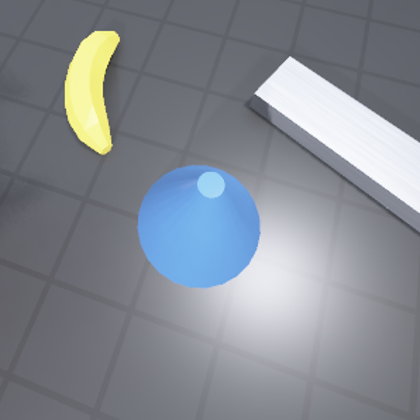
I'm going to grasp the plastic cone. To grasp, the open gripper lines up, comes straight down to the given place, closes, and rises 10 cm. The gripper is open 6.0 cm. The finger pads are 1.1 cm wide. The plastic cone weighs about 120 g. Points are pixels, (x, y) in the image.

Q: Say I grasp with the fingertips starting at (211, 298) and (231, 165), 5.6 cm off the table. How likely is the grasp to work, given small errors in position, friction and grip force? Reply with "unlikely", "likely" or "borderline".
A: borderline
